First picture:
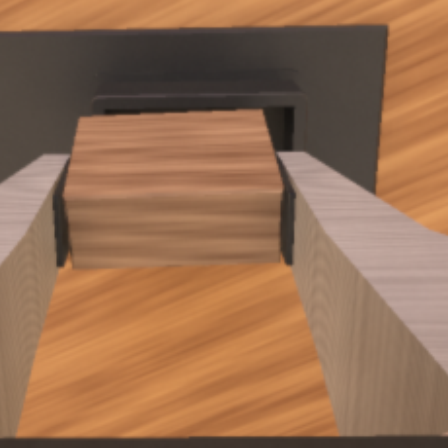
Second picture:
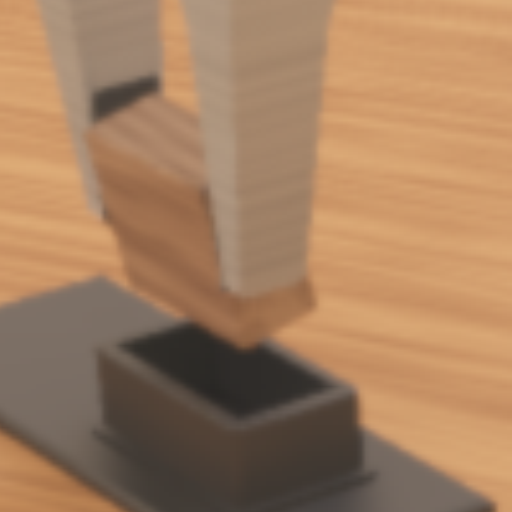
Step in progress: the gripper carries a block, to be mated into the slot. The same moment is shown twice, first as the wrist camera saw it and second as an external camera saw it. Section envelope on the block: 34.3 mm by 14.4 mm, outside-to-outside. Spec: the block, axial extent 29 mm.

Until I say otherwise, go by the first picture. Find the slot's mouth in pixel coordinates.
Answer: [199, 151]

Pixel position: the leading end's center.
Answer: [171, 145]

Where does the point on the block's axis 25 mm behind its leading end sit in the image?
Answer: [174, 217]

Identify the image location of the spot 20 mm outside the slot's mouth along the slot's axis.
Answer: [203, 183]

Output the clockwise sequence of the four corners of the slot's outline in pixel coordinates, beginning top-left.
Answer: [104, 109], [294, 106], [291, 193], [108, 195]

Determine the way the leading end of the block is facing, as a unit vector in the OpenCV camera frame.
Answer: [0.00, -0.51, 0.86]

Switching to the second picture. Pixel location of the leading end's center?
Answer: [223, 298]

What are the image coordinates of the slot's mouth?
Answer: [225, 366]

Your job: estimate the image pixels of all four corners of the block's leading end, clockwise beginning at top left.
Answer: [133, 287], [200, 249], [314, 310], [246, 349]

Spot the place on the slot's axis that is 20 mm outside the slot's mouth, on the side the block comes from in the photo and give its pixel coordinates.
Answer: [214, 249]

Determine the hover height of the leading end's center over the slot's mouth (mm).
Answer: 8.7 mm

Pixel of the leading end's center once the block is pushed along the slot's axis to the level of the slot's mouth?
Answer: [227, 348]

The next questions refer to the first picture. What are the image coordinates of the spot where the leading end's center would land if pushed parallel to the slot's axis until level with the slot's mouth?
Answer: [171, 133]

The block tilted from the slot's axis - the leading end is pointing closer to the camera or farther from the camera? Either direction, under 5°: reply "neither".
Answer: Closer

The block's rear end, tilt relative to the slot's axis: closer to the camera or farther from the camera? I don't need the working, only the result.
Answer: Farther

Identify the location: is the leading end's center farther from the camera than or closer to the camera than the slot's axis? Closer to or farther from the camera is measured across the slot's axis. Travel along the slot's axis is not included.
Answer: Closer
